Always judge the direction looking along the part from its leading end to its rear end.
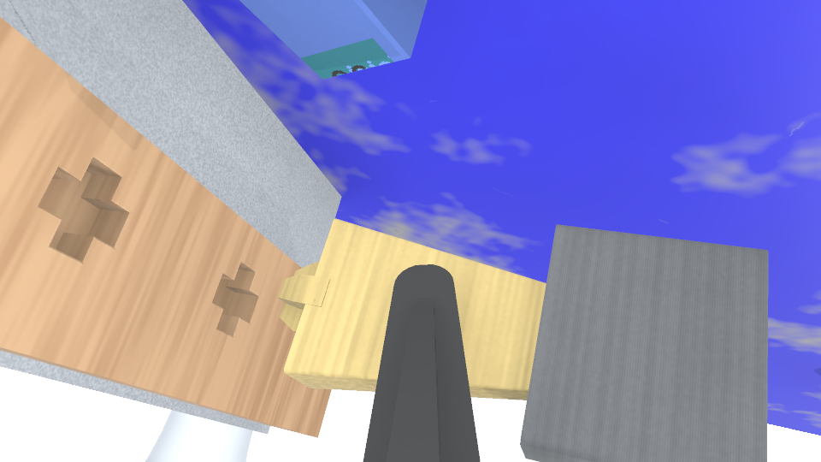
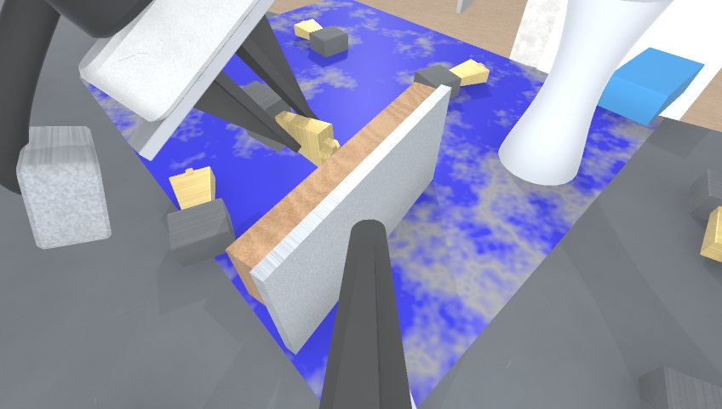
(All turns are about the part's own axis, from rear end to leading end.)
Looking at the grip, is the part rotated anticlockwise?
No
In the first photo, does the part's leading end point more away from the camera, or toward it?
Away
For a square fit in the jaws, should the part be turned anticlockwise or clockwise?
Anticlockwise
